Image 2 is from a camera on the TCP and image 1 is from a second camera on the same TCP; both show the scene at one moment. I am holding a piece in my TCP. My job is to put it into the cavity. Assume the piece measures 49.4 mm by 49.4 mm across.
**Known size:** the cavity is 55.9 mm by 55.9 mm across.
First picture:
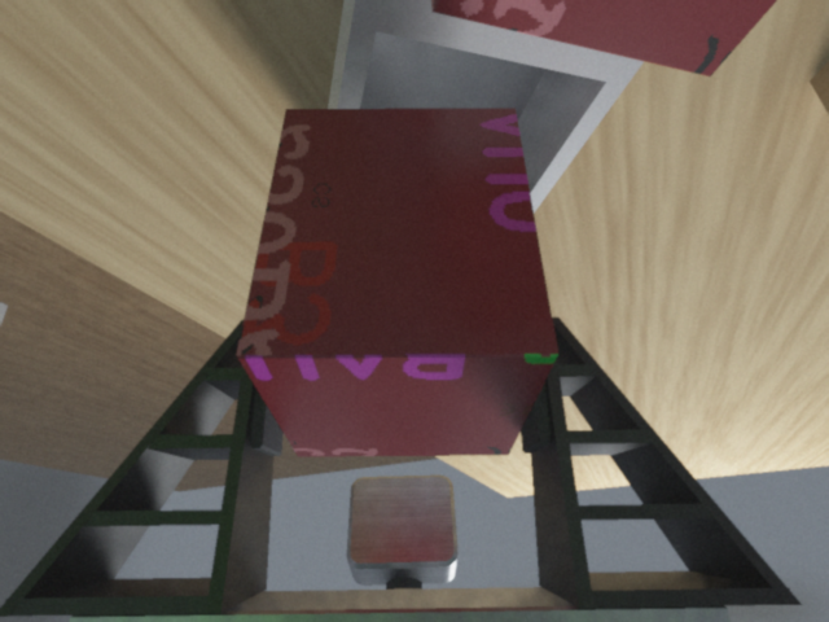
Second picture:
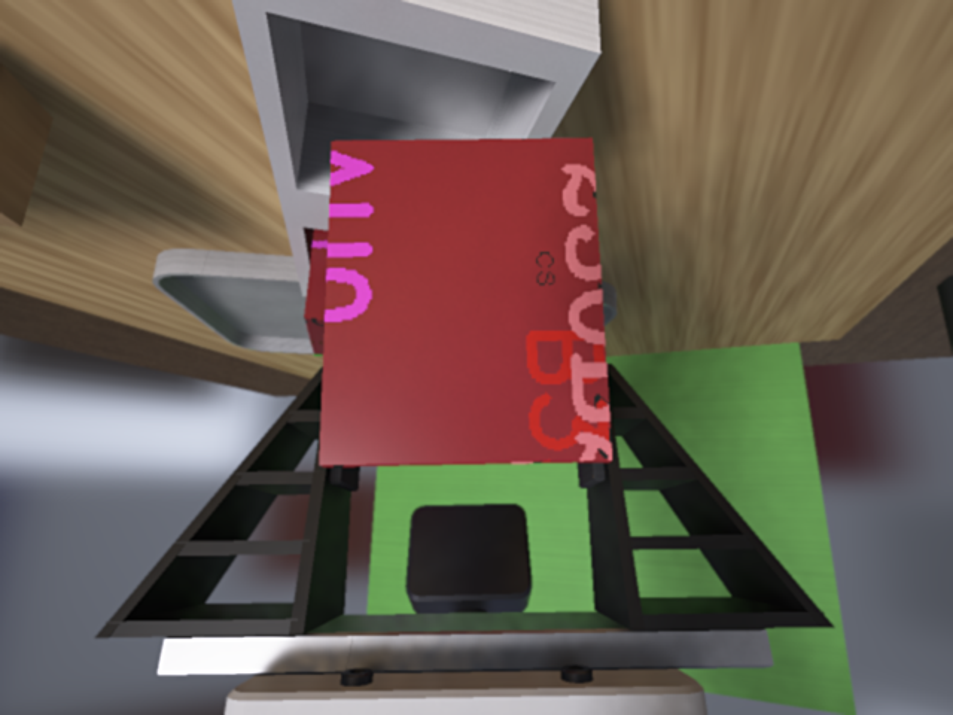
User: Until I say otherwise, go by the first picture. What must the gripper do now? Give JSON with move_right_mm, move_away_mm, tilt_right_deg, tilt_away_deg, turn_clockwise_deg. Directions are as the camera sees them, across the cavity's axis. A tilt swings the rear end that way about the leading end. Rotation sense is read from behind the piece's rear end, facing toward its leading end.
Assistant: {"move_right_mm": 15.2, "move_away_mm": 1.9, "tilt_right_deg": 2, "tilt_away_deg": 5, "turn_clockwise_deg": 15}
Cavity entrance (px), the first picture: [457, 148]
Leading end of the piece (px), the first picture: [402, 191]
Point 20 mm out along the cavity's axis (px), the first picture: [464, 206]
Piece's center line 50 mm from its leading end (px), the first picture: [401, 367]
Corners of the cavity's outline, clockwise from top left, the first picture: [376, 31], [606, 81], [510, 223], [340, 200]
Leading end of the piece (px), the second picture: [465, 201]
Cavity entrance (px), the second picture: [405, 144]
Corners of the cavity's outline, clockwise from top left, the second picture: [265, 11], [556, 82], [484, 219], [296, 189]
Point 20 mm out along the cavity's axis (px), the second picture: [400, 217]
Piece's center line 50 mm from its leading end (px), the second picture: [468, 410]
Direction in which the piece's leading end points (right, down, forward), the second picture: [-0.02, -0.99, 0.17]
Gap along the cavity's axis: 15.1 mm
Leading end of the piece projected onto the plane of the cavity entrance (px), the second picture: [467, 147]
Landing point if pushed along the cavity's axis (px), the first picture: [401, 147]
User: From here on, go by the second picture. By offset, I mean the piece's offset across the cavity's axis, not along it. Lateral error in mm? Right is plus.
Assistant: 15.3 mm
